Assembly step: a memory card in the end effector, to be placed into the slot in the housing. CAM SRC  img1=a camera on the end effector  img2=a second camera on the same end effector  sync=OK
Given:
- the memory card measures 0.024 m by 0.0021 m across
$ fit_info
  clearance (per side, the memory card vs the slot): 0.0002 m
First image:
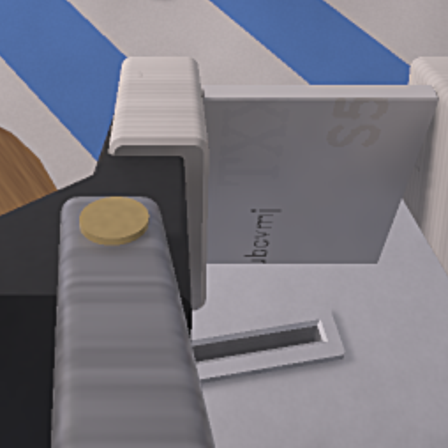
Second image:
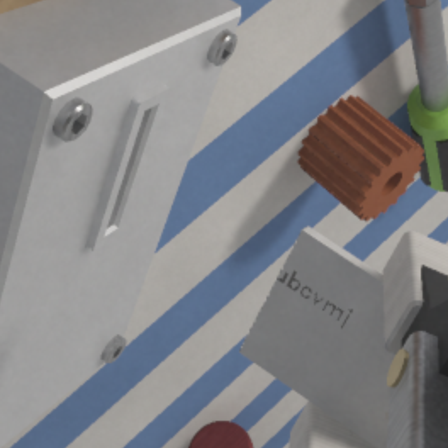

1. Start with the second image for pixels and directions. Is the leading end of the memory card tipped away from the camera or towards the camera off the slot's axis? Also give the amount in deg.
0°
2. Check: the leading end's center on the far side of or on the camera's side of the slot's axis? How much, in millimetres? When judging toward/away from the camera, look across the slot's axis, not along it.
0.5 mm to the camera's side
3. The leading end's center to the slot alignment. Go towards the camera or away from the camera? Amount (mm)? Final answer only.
0.5 mm away
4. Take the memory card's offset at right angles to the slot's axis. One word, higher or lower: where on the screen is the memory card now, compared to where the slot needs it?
lower
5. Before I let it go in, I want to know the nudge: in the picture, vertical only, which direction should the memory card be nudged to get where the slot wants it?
Up
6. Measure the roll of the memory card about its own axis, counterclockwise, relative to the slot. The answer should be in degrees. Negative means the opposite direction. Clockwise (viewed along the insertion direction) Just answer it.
-9
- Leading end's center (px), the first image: [284, 257]
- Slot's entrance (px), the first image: [248, 343]
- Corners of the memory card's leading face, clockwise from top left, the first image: [193, 249], [373, 249], [377, 264], [194, 264]
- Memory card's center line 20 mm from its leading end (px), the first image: [304, 163]
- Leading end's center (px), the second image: [271, 290]
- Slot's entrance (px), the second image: [130, 172]
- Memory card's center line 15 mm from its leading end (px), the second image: [353, 345]
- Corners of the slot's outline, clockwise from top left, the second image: [146, 112], [155, 107], [116, 226], [107, 232]
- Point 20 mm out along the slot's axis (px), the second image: [232, 240]
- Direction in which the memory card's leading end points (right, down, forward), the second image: [-0.83, -0.53, 0.19]
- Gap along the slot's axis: 29.6 mm
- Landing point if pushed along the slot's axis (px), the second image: [119, 187]
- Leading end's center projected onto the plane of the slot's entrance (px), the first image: [263, 355]
